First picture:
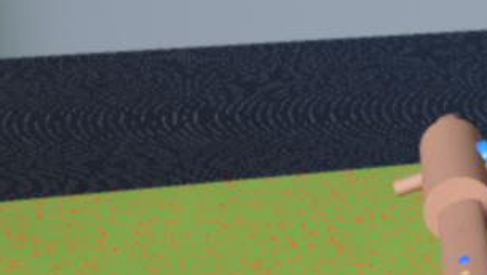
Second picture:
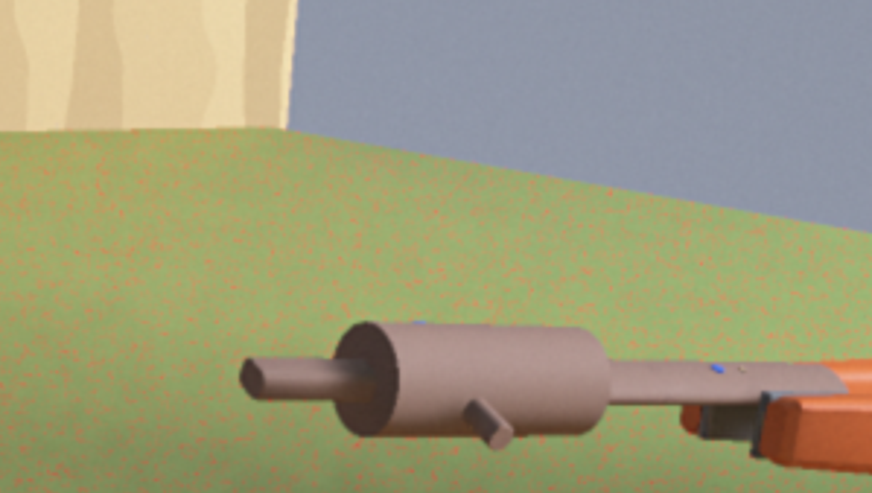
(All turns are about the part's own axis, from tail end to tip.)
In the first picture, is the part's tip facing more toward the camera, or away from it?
Away

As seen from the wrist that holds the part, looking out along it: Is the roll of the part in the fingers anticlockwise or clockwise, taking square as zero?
Anticlockwise

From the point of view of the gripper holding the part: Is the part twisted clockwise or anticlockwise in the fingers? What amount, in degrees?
19.1 degrees anticlockwise
